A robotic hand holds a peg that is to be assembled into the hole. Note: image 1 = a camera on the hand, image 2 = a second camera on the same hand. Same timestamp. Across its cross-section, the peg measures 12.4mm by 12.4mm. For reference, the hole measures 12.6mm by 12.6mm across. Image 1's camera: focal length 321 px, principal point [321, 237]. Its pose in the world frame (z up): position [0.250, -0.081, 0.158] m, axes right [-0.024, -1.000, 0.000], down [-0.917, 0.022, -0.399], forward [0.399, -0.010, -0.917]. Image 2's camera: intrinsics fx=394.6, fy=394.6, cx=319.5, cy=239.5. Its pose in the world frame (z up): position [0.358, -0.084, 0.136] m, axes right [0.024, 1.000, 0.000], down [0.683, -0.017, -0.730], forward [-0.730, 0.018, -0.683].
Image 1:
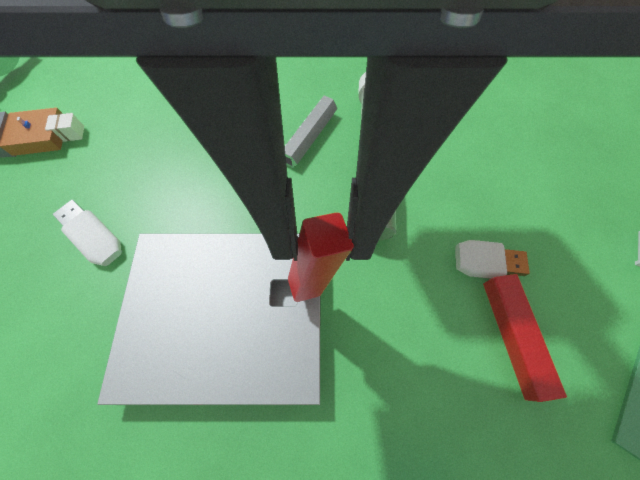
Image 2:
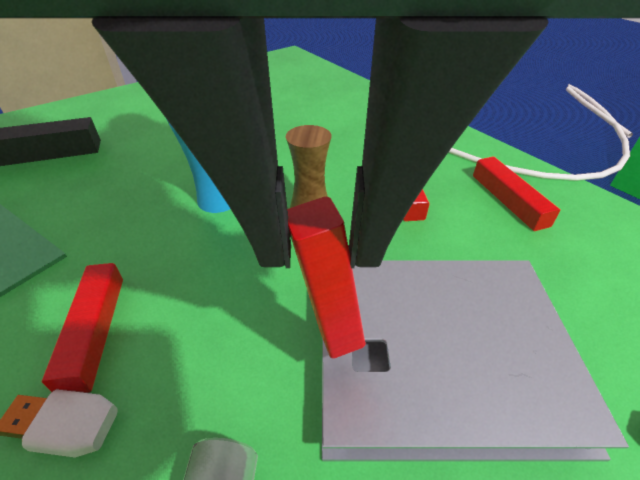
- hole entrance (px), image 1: [283, 292]
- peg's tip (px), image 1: [304, 285]
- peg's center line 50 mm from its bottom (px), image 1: [325, 238]
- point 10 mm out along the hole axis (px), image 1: [281, 287]
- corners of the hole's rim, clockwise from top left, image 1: [270, 279], [297, 279], [296, 306], [269, 306]
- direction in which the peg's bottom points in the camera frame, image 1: [-0.17, 0.41, 0.90]
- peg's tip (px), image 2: [342, 337]
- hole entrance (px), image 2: [370, 354]
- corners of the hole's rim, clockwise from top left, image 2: [351, 338], [386, 338], [390, 371], [353, 371]
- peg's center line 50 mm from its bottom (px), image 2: [315, 226]
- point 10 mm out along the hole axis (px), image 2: [372, 338]
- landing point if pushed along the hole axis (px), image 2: [341, 355]
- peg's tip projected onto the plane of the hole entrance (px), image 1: [305, 291]
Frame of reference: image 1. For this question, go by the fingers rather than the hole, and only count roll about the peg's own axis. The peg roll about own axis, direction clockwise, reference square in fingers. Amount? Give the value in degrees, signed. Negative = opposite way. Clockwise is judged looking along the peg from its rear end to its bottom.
-18
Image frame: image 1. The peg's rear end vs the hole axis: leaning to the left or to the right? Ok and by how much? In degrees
right, 10°
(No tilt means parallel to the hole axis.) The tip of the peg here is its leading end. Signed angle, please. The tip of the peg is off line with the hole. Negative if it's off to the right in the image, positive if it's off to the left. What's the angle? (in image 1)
10°
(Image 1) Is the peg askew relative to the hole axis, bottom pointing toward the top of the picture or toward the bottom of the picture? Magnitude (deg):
down, 1°
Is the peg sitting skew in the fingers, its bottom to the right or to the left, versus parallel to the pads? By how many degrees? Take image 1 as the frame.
left, 10°
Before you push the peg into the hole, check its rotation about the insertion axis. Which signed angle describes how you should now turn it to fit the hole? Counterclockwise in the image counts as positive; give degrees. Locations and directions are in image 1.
-17°
